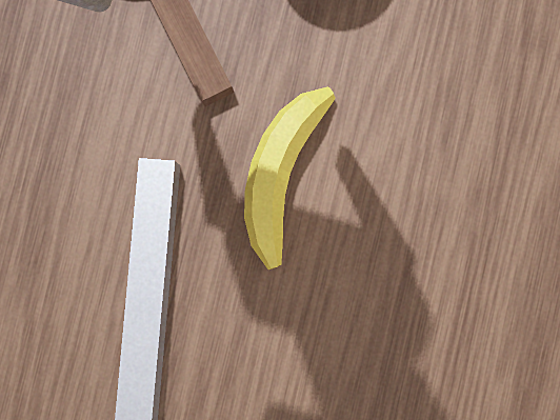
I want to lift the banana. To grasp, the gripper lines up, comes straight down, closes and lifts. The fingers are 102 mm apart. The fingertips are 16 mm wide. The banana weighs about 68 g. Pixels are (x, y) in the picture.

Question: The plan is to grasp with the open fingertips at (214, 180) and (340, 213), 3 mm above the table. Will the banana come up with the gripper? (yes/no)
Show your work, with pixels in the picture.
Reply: Way in: clear.
The fingers overlap it by 24 mm from their tips.
Width at the pads: 33 mm
Once gripped, the pads press on it about 5° from head-on.
Weight: about 68 g
Center of mass: (278, 169), 20 mm horizontally from the middle of where it's gripped
The pads can hold that.
Answer: yes
